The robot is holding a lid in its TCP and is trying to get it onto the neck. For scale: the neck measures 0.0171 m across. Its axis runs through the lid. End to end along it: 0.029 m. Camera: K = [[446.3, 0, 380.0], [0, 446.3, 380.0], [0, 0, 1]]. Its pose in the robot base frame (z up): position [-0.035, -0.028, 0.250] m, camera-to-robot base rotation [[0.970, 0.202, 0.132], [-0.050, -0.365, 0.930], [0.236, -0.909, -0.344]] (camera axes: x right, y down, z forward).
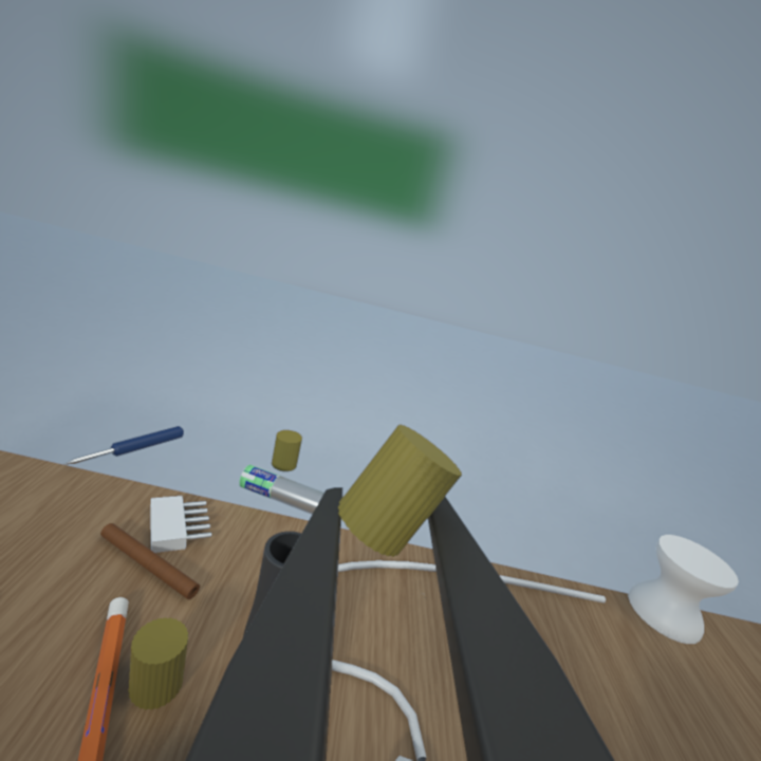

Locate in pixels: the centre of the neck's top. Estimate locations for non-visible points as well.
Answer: (291, 548)
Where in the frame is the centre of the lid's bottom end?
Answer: (369, 526)
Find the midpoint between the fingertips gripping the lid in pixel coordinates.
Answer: (383, 492)
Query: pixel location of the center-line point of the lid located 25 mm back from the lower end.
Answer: (422, 459)
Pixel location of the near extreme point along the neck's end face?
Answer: (284, 568)
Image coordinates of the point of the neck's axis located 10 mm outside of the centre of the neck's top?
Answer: (297, 523)
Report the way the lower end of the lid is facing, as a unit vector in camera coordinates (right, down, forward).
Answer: [-0.59, 0.80, 0.12]
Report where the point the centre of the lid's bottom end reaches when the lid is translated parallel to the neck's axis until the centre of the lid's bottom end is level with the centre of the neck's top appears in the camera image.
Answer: (352, 584)
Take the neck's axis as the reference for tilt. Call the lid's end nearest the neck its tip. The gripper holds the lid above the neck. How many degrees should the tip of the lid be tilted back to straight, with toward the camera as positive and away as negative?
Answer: -11.9°
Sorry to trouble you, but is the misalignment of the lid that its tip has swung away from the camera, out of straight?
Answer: No
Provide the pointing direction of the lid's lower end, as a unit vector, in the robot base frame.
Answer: [-0.40, -0.15, -0.90]
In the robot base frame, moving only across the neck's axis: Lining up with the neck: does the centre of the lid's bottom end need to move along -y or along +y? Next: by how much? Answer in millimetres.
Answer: +y, 11 mm
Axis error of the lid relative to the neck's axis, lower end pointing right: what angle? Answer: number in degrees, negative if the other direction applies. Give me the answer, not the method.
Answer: -22.4
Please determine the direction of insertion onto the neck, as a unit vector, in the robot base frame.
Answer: [0.00, 0.00, -1.00]
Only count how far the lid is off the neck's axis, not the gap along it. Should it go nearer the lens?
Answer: No
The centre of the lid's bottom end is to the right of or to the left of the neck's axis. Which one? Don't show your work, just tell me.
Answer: Right
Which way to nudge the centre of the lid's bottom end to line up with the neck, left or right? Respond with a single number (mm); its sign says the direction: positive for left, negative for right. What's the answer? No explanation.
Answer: +21
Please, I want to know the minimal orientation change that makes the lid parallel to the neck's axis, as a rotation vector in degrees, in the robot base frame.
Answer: [9, -24, 0]
